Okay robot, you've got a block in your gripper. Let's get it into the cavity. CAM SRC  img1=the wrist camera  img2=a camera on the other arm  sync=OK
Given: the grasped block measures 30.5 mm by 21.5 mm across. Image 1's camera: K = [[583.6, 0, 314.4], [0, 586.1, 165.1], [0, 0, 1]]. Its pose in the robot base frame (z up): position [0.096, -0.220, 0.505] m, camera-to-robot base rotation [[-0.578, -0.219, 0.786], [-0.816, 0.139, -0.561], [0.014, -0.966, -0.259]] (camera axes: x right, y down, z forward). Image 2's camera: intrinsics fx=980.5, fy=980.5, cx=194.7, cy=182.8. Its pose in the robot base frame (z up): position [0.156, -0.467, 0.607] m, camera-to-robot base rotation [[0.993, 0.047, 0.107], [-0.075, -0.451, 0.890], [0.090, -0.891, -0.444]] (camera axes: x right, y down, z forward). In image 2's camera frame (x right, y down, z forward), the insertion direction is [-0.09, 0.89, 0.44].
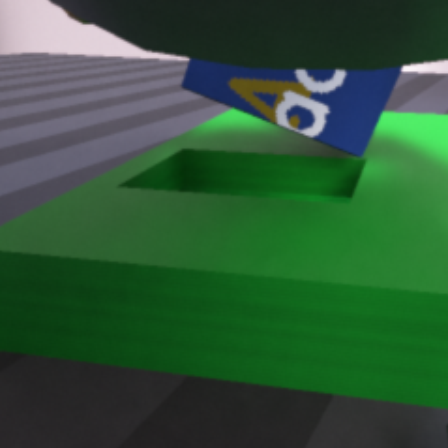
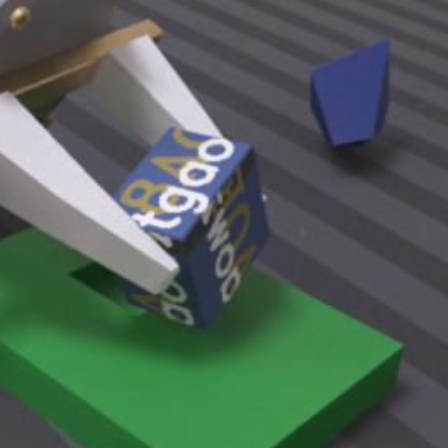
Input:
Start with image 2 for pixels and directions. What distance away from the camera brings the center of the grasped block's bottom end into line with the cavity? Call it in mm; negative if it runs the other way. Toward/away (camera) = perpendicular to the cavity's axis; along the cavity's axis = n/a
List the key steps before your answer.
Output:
Image 2: lower end at (200,270), cavity at (149,270)
Image 1: lower end at (277,107), cavity at (253,171)
Let g be the gap along the axis, d the offset away from image 2's camera, and s the offset to the right in image 2
s ≈ 12.0 mm
In image 2 it looks 1.0 mm out along the axis: 0.85 g + 0.52 d - 0.02 s = 1.0
In image 1 it looks 4.3 mm across the axis (right is positive): -0.92 d - 0.39 s = 4.3
Solving: g = 7.4 mm, d = -9.8 mm
Answer: 9.8

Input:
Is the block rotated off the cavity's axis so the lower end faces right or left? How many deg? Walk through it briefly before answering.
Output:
Lower end at (200,270)
20 mm back along its center line: (183,208)
If it were straight, that would be at (208,194)
The difference has a component of 23.4 px left
At about 4.52 px/mm, that's 23.4 / 4.52 = 5.2 mm
Its rear end leans asin(5.2 / 20) = 15° that way, so its lower end points right
Answer: 15 degrees right

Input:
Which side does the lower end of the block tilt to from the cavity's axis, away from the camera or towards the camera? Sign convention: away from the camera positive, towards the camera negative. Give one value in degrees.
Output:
16

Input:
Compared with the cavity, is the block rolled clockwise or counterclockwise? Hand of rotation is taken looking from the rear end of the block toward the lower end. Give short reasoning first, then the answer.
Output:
Across its lower end, its midline runs from (163,259) to (238,282)
Matched to the cavity, that would run from (167,253) to (234,288)
So it's rolled about 11° counterclockwise
Answer: counterclockwise

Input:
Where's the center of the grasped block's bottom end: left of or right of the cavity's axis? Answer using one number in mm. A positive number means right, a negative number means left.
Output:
12.0

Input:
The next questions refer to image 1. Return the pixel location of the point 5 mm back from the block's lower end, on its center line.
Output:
(287,80)

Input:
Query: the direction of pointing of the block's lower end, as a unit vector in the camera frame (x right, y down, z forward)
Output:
[-0.38, 0.87, 0.33]

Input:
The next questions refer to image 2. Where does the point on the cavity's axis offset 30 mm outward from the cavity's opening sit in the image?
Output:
(158,160)

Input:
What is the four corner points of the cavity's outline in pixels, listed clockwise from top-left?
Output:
(67,274), (160,231), (228,267), (137,316)

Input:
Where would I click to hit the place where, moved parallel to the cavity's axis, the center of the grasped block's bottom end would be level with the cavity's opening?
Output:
(197,297)

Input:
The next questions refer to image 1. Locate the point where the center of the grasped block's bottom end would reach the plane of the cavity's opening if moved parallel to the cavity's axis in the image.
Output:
(277,148)
